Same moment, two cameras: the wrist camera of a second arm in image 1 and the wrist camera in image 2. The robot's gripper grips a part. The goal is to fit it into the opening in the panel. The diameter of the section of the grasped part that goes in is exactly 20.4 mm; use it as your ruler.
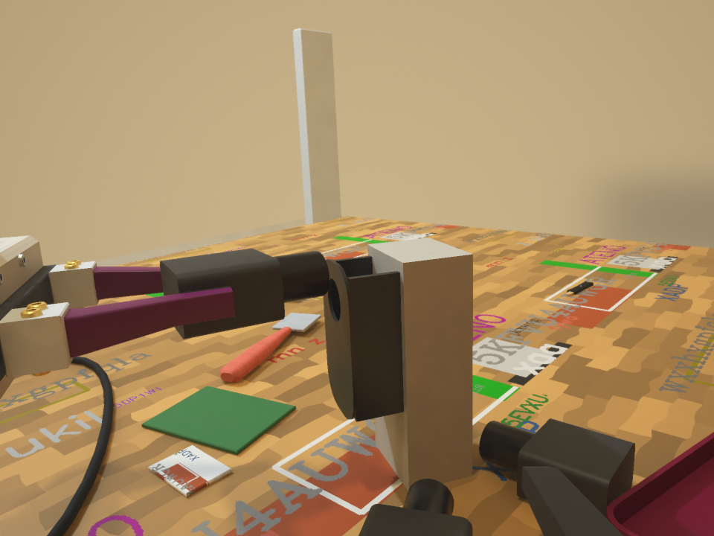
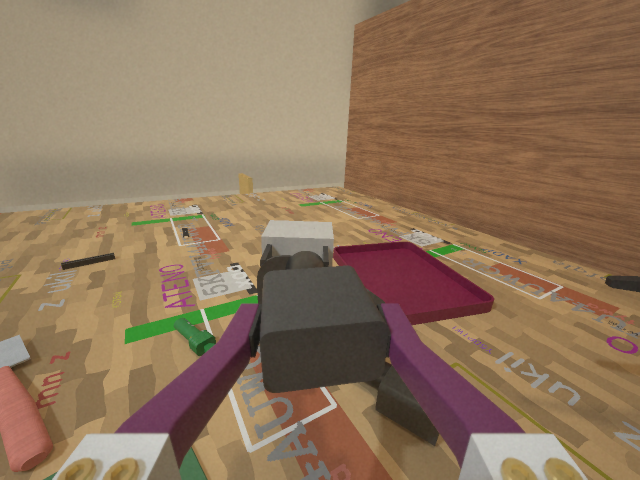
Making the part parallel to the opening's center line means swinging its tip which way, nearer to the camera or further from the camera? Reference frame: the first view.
nearer
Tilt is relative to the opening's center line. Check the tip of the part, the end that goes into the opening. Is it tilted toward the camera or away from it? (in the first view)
Away from it
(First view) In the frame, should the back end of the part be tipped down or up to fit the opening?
up
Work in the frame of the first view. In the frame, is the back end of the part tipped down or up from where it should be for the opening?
down
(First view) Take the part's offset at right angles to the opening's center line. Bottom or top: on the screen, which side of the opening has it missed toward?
top
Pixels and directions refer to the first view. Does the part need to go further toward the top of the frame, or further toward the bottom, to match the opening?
Further toward the bottom
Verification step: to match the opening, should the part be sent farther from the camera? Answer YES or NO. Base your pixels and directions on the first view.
YES
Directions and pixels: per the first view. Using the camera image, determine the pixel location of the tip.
(320, 273)
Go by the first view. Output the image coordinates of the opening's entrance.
(333, 300)
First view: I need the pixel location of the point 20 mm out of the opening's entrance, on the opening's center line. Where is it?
(291, 306)
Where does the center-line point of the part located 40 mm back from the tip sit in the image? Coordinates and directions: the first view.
(231, 287)
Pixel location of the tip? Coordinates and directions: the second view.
(304, 267)
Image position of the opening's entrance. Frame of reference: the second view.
(291, 286)
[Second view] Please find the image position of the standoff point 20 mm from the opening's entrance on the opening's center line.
(287, 306)
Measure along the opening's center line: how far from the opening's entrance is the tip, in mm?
8 mm
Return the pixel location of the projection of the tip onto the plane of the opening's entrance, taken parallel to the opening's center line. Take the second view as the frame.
(305, 261)
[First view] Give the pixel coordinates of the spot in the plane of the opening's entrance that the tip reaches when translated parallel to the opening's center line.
(337, 271)
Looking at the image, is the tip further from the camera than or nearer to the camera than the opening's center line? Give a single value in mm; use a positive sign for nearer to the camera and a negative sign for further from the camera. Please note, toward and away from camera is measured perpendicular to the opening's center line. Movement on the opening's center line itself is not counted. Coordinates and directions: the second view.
17
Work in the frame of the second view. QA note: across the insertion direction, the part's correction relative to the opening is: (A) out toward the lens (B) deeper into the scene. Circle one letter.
B
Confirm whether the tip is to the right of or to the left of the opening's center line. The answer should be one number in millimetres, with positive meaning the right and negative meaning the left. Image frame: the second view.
6
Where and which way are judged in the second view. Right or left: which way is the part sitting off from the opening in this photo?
right
